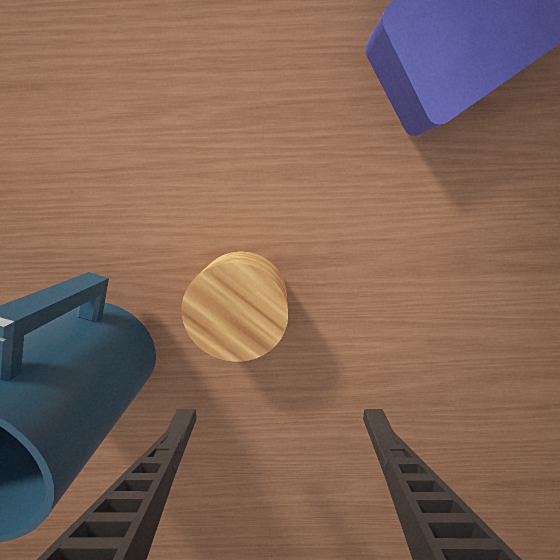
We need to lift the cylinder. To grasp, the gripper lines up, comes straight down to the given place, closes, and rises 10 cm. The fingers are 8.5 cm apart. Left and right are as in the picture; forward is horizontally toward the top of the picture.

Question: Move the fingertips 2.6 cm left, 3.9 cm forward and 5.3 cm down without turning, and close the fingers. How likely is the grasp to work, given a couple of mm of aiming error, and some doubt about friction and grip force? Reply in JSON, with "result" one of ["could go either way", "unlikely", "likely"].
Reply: {"result": "likely"}

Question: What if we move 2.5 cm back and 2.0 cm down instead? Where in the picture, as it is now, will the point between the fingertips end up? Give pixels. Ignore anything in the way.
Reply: [279, 423]

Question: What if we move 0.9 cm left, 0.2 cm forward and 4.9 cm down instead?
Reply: [266, 358]
